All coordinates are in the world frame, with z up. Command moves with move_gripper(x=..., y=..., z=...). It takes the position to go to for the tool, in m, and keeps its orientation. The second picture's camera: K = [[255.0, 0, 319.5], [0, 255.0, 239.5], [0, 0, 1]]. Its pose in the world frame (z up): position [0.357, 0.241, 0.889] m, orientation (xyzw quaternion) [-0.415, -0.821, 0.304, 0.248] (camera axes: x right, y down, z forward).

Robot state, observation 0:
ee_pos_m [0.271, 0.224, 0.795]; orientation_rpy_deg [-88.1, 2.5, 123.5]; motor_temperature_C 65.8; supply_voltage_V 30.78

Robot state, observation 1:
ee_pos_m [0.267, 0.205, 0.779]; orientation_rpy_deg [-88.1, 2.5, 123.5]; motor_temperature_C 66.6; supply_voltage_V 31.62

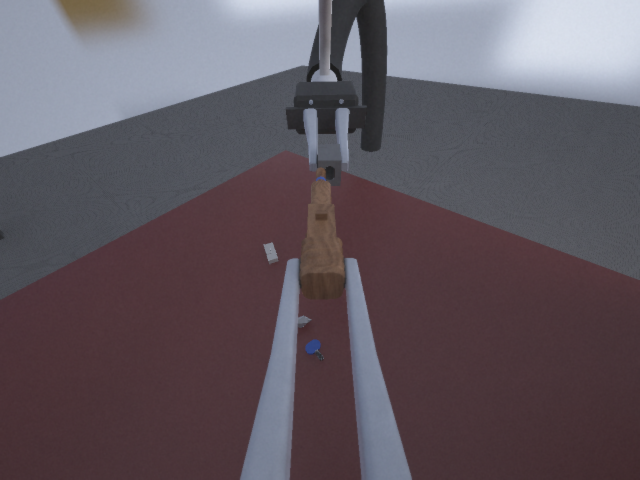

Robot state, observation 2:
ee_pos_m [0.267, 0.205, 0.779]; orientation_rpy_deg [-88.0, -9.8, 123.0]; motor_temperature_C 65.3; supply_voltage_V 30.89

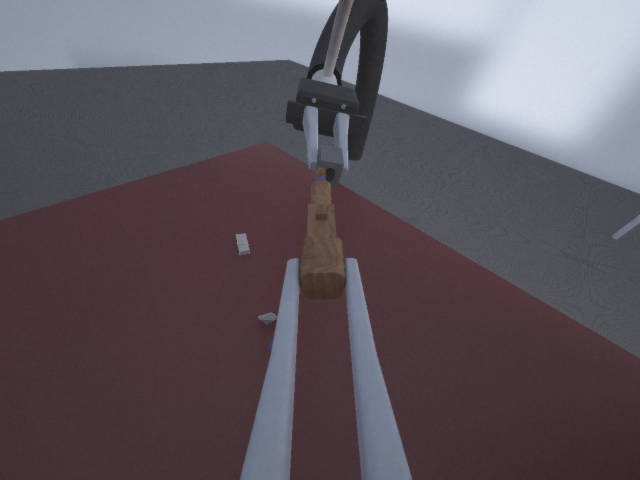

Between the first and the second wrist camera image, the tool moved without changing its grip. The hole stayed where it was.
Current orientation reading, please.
[-88.0, -9.8, 123.0]
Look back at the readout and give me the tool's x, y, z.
[0.267, 0.205, 0.779]
